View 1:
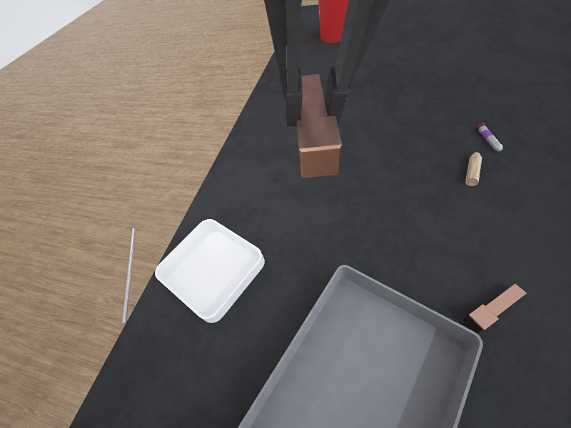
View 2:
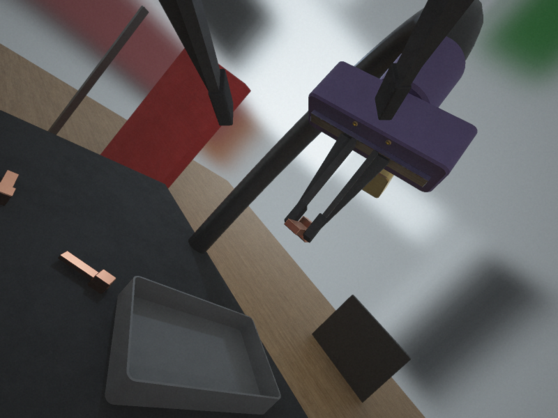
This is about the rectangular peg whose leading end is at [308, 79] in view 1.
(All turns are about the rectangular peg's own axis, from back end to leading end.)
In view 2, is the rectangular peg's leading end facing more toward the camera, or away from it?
toward
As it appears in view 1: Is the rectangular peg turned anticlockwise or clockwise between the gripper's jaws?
anticlockwise
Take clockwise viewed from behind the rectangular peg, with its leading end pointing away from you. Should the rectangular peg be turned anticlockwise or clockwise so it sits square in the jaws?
clockwise
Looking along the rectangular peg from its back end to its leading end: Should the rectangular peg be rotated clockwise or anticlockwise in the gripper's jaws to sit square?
clockwise
